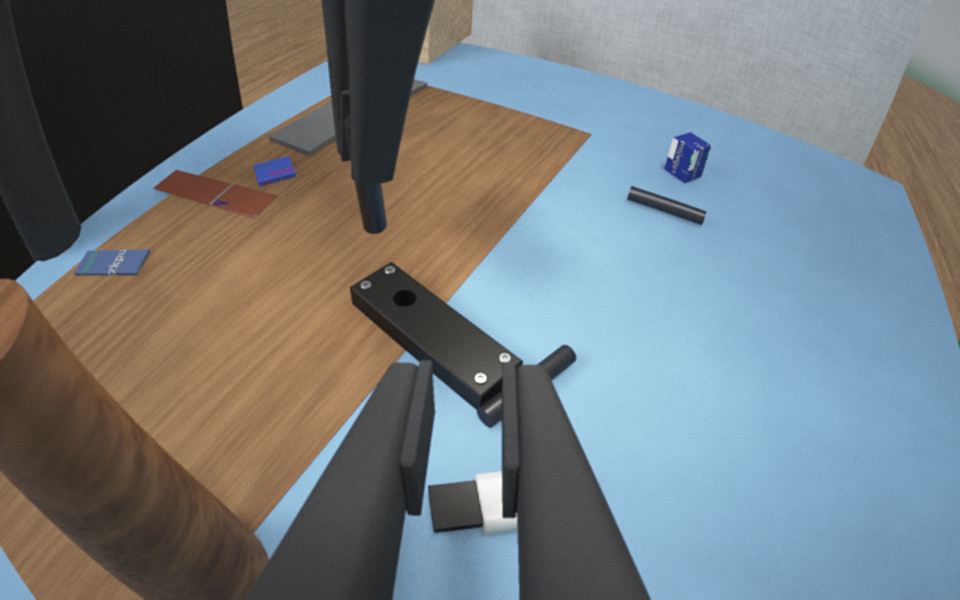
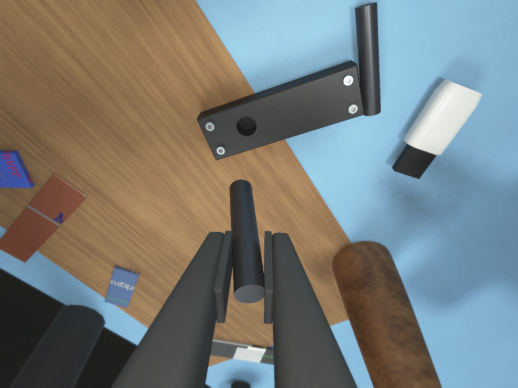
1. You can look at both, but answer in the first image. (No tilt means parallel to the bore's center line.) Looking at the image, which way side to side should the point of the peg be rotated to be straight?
Left

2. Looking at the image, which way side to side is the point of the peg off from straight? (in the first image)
Right

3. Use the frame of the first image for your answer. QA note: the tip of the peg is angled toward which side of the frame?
Right

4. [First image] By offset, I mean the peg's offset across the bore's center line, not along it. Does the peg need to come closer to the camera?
No.

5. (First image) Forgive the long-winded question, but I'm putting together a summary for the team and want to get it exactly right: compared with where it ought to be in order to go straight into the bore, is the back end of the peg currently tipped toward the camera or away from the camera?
Toward

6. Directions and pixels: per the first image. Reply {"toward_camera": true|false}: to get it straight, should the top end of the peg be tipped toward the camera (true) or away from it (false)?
{"toward_camera": false}

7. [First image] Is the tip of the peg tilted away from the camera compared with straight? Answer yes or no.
yes

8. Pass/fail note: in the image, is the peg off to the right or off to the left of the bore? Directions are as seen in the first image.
Off to the left
